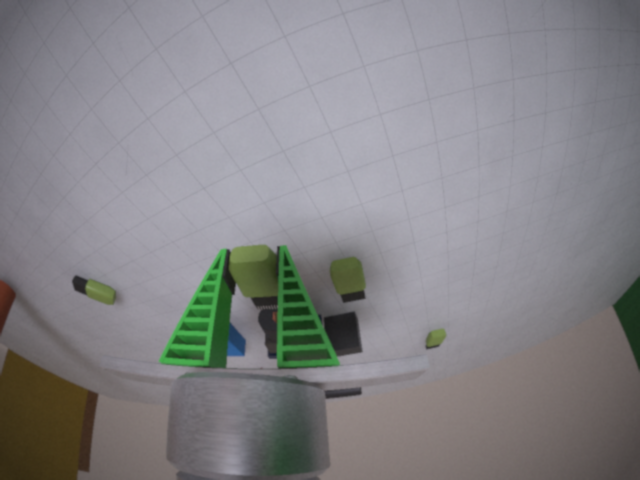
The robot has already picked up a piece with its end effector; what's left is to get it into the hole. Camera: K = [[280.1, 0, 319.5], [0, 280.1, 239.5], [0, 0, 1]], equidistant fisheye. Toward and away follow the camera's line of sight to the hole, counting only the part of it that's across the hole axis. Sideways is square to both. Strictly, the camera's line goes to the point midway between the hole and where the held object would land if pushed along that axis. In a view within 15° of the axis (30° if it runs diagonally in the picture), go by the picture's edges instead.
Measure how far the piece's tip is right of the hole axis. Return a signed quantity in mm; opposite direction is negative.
-5.9
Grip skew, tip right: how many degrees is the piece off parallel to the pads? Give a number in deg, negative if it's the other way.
2
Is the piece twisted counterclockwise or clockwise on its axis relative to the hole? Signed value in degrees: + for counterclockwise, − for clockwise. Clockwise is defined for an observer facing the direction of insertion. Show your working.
Across its tip, its midline runs from [254, 303] to [284, 301]
Matched to the hole, that would run from [254, 303] to [284, 301]
So it's rolled about 0°
Final answer: 0
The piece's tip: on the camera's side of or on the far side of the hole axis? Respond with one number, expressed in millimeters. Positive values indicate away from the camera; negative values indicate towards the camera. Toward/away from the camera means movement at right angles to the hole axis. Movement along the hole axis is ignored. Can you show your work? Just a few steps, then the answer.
Tip at [269, 302], hole at [285, 317]
Gap along the axis ≈ 43.8 mm
Pushed straight in, it lands at [282, 333]
Its miss has a component of 14.3 px towards the camera
Scale that way ≈ 1.28 px/mm
Offset = 14.3 / 1.28 = 11.2 mm
Final answer: -11.2
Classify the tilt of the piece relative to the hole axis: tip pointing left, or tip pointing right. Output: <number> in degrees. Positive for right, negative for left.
0
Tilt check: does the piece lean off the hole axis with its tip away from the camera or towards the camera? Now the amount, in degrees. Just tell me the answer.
0°
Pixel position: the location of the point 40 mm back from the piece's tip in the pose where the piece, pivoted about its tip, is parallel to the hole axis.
[250, 257]
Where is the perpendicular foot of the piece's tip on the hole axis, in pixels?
[272, 283]
